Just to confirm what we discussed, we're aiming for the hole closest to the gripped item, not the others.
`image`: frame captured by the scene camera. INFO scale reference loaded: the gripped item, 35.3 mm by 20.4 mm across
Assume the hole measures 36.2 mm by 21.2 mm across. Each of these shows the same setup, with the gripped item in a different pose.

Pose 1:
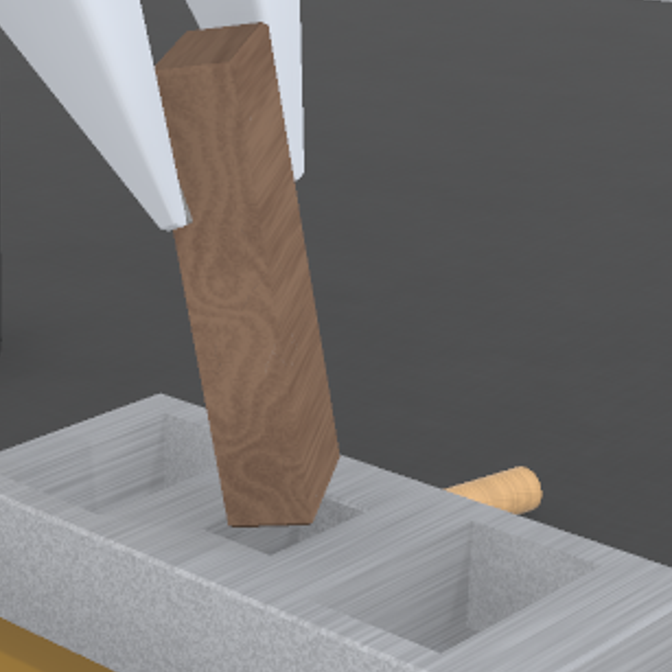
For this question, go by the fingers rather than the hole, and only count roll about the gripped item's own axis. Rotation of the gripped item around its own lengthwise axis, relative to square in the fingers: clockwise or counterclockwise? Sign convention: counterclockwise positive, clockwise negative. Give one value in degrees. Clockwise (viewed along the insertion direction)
19
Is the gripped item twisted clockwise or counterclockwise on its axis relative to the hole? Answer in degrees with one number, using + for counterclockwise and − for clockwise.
28
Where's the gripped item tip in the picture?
(286, 495)
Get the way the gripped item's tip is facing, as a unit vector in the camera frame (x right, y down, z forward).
[0.20, 0.92, 0.34]

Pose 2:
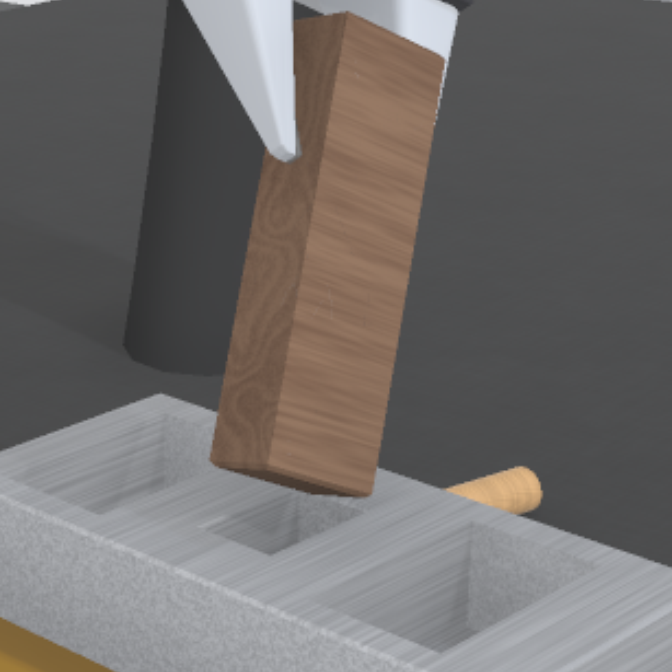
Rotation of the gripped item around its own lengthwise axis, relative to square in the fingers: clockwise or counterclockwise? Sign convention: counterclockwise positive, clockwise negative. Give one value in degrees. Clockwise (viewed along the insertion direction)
0
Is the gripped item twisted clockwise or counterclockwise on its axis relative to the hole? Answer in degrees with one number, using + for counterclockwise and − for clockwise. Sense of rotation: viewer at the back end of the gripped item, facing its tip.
-8
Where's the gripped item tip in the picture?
(290, 482)
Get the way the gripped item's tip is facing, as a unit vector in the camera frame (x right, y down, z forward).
[-0.19, 0.97, -0.15]

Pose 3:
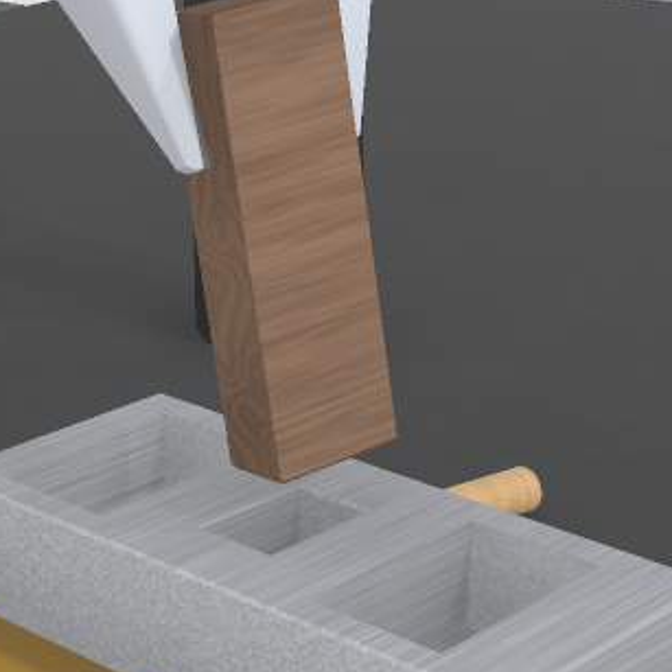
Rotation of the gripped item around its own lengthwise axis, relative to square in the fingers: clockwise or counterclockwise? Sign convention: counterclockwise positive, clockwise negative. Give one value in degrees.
0
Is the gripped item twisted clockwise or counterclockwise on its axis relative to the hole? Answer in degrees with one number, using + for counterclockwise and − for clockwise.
-12
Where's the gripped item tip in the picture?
(314, 455)
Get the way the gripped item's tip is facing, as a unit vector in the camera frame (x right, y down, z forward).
[0.17, 0.95, 0.27]

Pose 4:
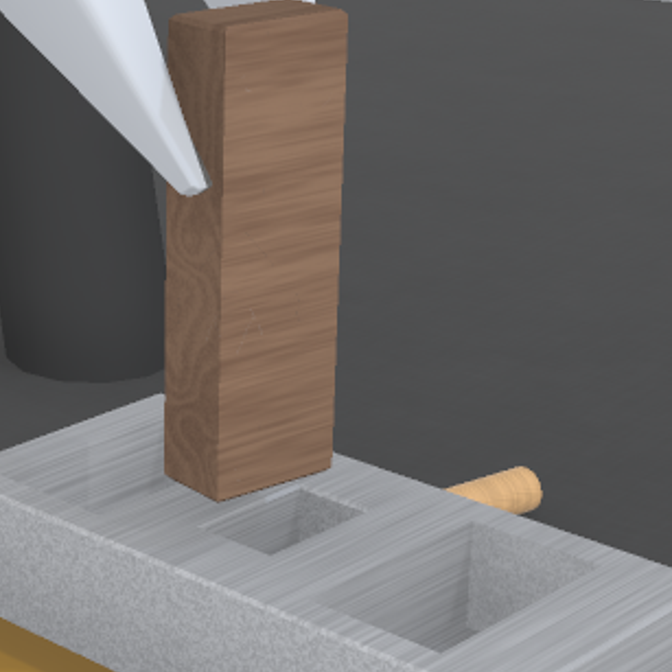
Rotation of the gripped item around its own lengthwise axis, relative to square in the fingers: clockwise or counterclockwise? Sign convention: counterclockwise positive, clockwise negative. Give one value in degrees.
-11
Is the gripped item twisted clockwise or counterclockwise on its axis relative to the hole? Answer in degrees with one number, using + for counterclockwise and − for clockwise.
-9
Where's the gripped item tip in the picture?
(248, 474)
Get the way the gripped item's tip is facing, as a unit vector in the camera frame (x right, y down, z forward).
[0.02, 0.94, 0.33]

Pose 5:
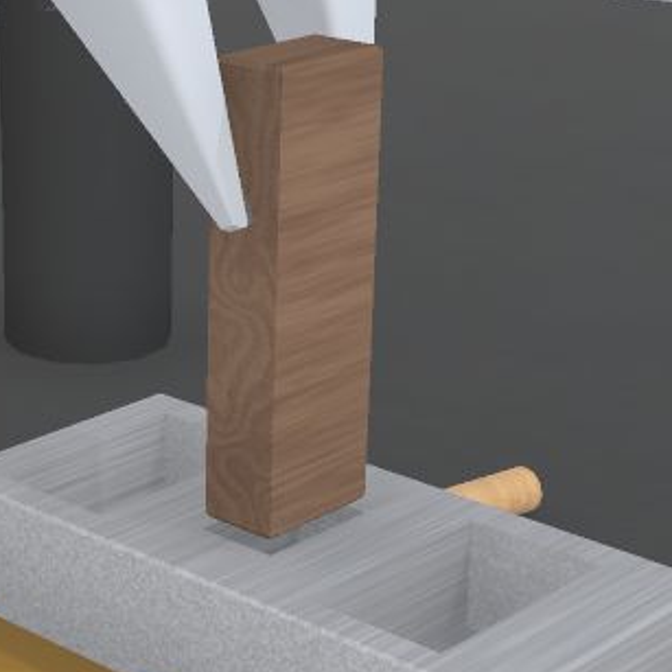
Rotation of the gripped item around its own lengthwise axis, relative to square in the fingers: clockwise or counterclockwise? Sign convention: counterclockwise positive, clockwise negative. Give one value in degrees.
0
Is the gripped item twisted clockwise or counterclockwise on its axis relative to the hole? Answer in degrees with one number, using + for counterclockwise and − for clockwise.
0
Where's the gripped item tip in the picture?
(285, 508)
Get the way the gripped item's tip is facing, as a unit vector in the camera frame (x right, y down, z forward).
[0.02, 0.94, 0.33]

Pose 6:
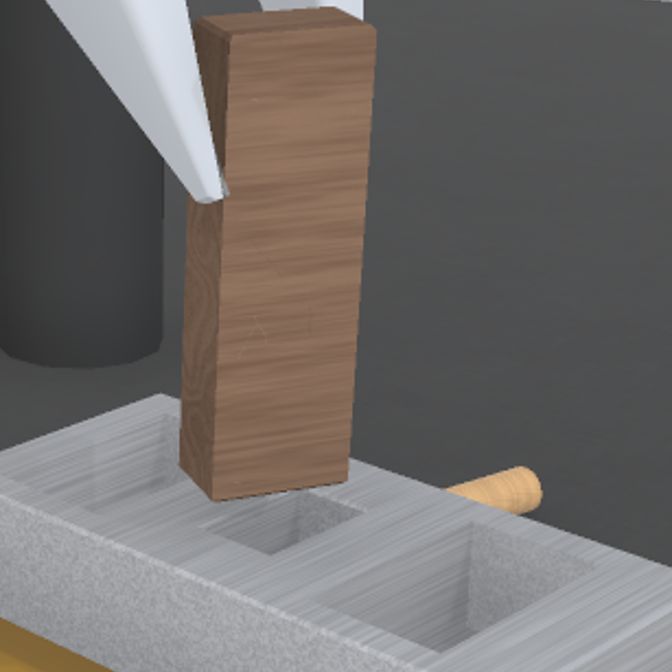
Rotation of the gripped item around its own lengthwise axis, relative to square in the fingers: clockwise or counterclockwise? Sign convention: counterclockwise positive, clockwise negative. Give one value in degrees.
-25
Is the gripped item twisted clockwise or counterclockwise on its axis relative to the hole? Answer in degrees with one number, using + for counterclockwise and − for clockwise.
-25
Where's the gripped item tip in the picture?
(262, 477)
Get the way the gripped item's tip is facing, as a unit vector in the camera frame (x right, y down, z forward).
[0.00, 0.93, 0.37]

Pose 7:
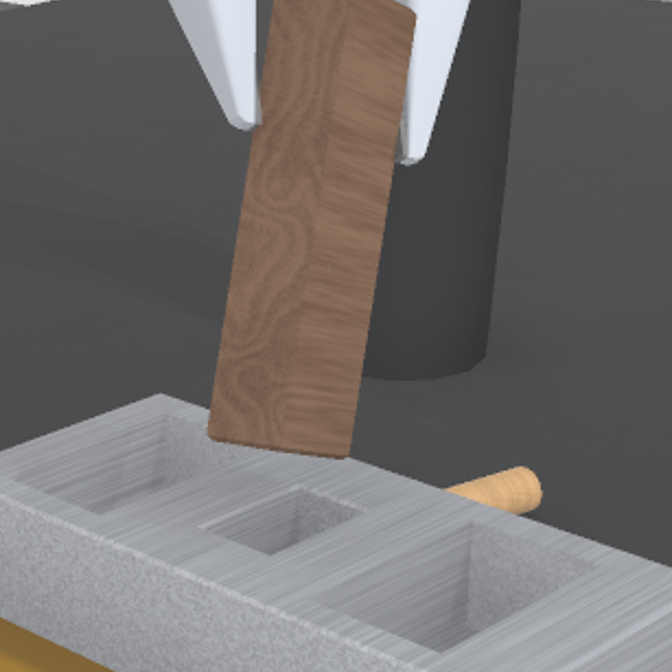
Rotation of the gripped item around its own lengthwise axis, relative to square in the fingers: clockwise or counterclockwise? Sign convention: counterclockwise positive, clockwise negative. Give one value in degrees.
31
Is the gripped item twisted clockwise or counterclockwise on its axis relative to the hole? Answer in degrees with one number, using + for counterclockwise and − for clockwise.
10
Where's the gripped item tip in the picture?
(277, 450)
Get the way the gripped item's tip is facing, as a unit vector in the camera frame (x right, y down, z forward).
[-0.16, 0.99, -0.02]

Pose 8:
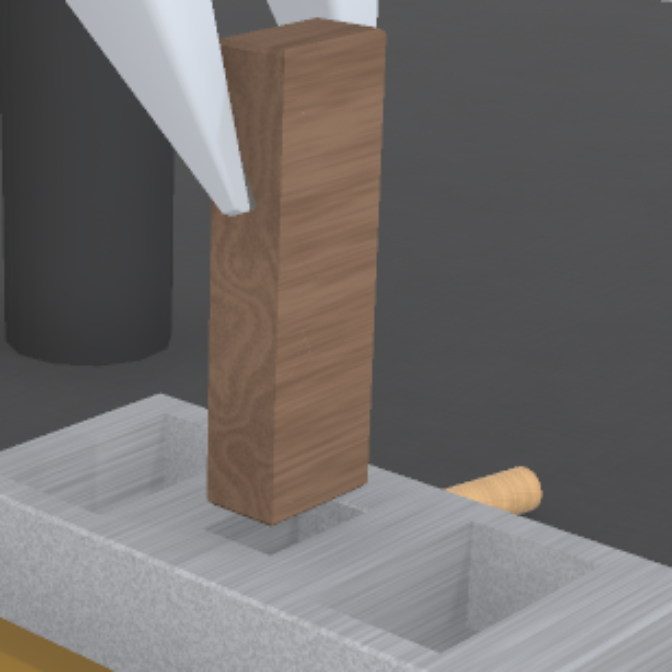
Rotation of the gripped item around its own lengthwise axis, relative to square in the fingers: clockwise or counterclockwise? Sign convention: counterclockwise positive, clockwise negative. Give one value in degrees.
0
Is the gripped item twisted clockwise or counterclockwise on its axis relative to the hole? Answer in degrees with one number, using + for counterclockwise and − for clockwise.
0
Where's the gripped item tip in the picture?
(287, 495)
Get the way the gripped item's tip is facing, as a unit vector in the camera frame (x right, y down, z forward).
[0.02, 0.94, 0.33]
